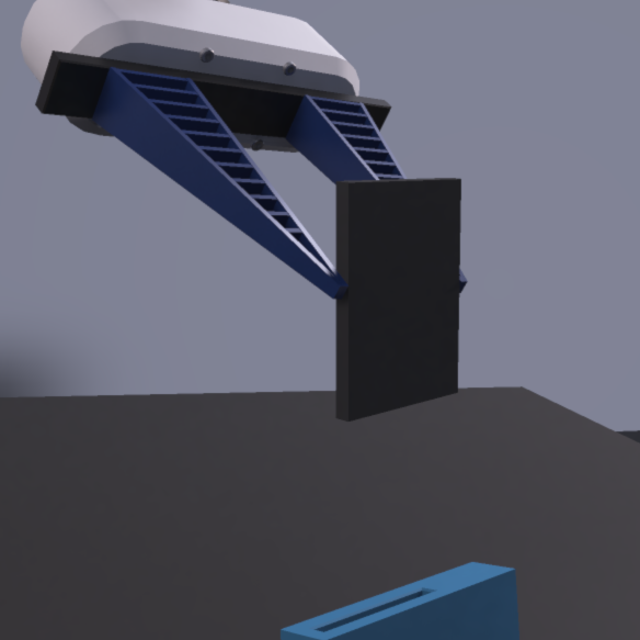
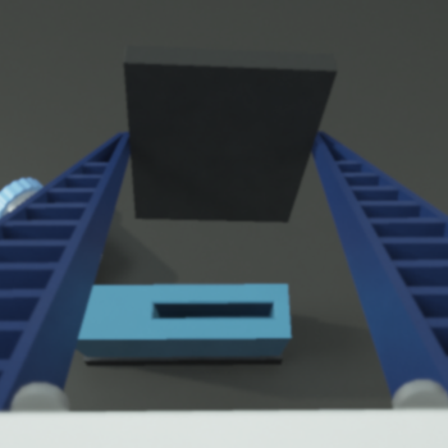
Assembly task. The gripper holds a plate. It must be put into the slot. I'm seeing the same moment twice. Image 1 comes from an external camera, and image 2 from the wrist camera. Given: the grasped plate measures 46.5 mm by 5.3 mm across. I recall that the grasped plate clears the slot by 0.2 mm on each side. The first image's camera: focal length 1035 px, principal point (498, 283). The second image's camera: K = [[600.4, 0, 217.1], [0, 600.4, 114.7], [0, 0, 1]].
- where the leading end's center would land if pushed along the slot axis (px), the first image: (412, 616)
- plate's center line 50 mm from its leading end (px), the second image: (224, 110)
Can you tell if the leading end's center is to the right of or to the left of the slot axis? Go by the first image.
right
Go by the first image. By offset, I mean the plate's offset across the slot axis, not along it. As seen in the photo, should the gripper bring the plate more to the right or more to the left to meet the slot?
It should bring it more to the left.
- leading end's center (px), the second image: (212, 213)
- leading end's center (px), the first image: (400, 405)
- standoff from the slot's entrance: 6.38 cm
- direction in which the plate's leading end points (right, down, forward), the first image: [-0.02, 0.99, 0.15]
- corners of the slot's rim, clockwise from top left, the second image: (153, 303), (274, 302), (274, 317), (152, 318)
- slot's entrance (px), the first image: (376, 608)
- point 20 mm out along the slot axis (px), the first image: (372, 544)
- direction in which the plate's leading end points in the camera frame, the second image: [-0.07, 0.63, 0.78]
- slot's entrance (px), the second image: (213, 310)
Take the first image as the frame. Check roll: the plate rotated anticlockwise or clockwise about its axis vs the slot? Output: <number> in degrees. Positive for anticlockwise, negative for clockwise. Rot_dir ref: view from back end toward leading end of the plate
0
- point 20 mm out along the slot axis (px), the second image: (213, 298)
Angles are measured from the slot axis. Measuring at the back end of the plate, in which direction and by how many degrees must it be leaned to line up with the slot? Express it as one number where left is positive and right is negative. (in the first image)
+4°
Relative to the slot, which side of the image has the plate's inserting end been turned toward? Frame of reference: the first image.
Left
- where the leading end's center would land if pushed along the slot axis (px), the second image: (213, 269)
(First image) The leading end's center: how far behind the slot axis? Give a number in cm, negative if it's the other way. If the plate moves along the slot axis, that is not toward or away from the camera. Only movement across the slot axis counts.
-1.16
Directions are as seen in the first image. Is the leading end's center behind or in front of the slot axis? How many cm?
in front, 1.16 cm
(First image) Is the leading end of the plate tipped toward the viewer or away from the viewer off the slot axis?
away
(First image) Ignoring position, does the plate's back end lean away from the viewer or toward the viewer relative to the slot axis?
toward
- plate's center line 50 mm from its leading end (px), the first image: (401, 240)
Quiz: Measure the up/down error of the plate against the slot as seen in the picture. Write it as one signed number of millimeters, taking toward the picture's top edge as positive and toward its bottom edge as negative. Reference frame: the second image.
+15.9 mm
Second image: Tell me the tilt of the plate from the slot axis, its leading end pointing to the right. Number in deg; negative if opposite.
-4
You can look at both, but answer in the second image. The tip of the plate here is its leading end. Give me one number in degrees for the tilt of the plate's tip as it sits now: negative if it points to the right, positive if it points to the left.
+4°
